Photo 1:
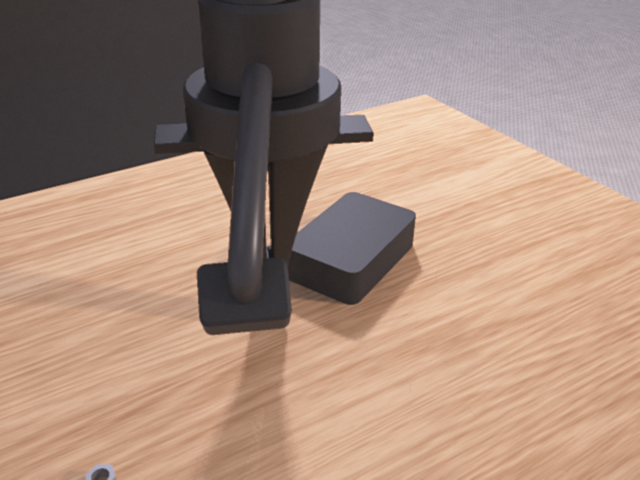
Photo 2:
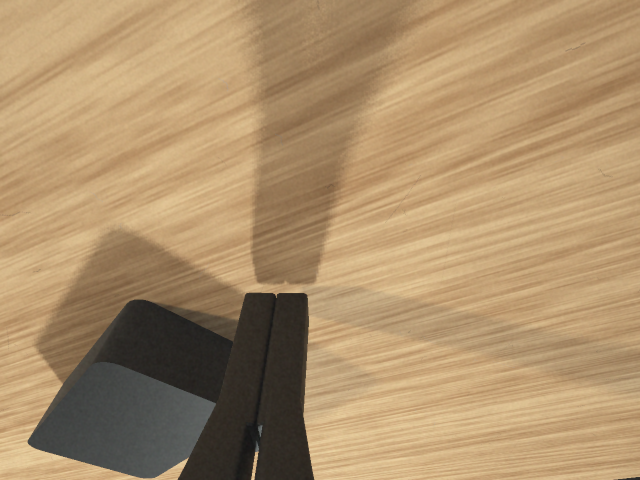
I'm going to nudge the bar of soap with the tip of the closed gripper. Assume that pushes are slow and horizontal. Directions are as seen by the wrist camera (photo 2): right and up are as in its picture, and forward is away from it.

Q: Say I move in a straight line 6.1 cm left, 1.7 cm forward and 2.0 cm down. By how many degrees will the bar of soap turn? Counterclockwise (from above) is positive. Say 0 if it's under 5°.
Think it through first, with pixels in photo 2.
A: The push goes from [278, 308] to [128, 349].
In photo 2, it goes mostly left.
The center of mass is at [143, 400]. Projected to the push's height, it's at [148, 390].
The push's line passes above the center of mass.
Pushing left, above the center of mass, turns it counterclockwise.
Answer: 23

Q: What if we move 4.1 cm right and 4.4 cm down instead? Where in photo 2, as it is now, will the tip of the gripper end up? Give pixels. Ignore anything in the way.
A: [398, 437]

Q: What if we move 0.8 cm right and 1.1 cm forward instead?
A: [303, 302]
